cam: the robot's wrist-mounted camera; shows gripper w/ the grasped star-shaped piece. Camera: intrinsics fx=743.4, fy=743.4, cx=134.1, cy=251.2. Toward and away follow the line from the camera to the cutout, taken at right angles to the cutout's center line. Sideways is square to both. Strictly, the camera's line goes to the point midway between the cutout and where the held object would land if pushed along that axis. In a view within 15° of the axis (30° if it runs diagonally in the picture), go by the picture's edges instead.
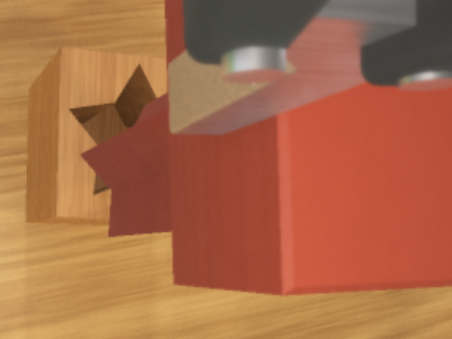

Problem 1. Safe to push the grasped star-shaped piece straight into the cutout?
Not yet. Twist the grasped star-shaped piece 3° clockwise, as seen from its rear end. Shift the grasped star-shaped piece 12.1 mm toward the top of the picture and 5.5 mm away from the viewer. Then guide it straight in.
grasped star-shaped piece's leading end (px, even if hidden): x=145, y=178
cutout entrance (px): x=137, y=137
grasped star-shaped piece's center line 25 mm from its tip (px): x=177, y=168
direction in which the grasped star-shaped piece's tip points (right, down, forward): [-0.31, 0.01, 0.95]
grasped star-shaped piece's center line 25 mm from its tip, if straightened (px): x=174, y=170
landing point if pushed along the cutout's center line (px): x=134, y=181
